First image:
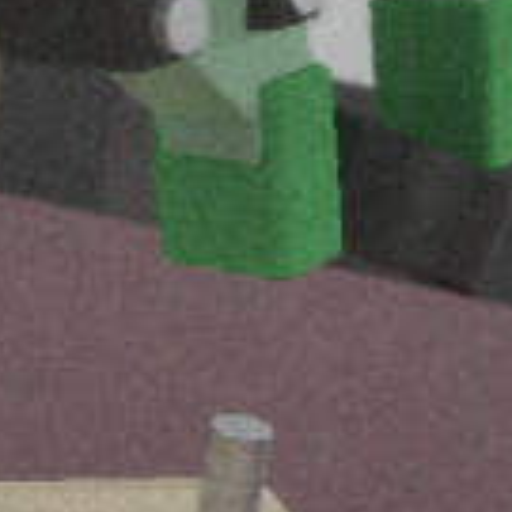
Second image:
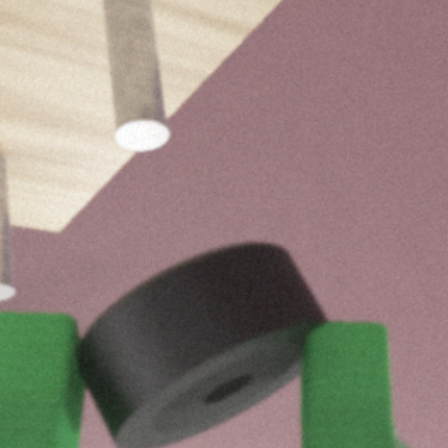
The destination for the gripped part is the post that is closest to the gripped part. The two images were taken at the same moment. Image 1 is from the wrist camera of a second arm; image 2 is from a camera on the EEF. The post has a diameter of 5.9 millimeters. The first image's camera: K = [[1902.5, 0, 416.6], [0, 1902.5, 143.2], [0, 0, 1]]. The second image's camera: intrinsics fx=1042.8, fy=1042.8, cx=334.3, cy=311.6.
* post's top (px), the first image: [243, 427]
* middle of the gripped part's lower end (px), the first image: [339, 247]
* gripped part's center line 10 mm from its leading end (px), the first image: [380, 147]
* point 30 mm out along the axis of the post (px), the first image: [301, 124]
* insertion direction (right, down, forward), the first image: [-0.20, 0.95, 0.23]
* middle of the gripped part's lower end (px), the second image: [183, 307]
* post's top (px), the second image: [142, 136]
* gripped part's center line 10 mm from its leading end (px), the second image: [224, 382]
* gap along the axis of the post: 19.4 mm
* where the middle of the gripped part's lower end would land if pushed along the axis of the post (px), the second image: [164, 157]
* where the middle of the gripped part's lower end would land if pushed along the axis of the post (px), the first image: [301, 441]
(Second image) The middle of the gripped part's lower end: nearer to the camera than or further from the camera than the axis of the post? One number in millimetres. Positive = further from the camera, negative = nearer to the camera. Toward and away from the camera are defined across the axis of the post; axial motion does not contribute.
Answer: +5.2
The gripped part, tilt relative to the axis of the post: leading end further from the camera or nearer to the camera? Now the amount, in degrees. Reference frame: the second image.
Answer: 1° nearer
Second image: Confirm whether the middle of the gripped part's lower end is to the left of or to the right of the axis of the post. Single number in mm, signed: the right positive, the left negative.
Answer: +2.3
